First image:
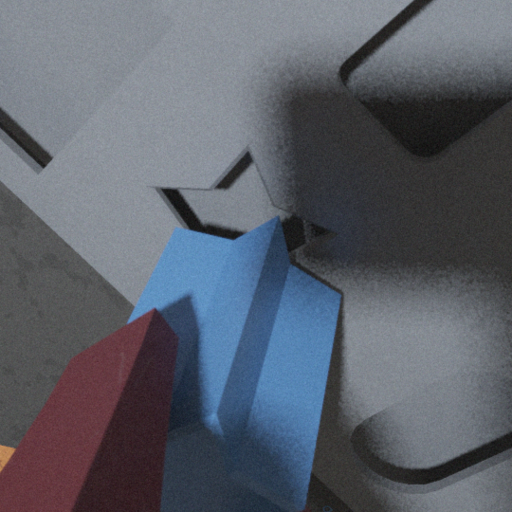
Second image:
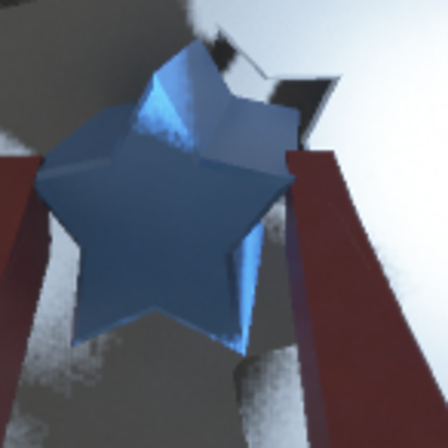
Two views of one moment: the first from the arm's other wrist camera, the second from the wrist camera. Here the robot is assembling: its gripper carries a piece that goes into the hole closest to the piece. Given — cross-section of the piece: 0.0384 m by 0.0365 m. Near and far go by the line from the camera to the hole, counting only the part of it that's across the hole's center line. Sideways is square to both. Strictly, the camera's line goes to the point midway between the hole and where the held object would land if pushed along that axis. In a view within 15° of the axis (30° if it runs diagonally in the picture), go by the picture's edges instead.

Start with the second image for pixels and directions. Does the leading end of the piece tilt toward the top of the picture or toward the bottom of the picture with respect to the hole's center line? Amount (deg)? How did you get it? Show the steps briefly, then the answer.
Leading end at (201, 141)
50 mm back along its center line: (155, 224)
If it were straight, that would be at (198, 242)
The difference has a component of 16.1 px toward the top of the picture
At about 7.55 px/mm, that's 16.1 / 7.55 = 2.1 mm
Its back end leans asin(2.1 / 50) = 2° that way, so its leading end points toward the bottom of the picture
=> Down, 2 degrees

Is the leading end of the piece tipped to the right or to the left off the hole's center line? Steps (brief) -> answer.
Leading end at (201, 141)
50 mm back along its center line: (155, 224)
If it were straight, that would be at (198, 242)
The difference has a component of 43.7 px to the left
At about 7.36 px/mm, that's 43.7 / 7.36 = 5.9 mm
Its back end leans asin(5.9 / 50) = 7° that way, so its leading end points to the right
=> Right

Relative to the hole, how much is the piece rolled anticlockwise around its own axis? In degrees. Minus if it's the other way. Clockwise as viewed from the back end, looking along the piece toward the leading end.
-13
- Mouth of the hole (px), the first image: (235, 236)
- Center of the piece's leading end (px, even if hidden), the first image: (250, 276)
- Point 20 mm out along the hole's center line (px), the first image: (208, 288)
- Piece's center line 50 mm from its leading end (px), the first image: (182, 481)
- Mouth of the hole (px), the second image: (243, 136)
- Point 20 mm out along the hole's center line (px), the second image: (248, 166)
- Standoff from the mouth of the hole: 4.2 mm
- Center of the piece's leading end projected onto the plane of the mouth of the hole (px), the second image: (201, 135)
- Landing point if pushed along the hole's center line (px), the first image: (254, 266)

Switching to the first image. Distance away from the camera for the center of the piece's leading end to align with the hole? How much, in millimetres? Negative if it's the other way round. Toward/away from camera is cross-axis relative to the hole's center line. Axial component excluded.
-5.0
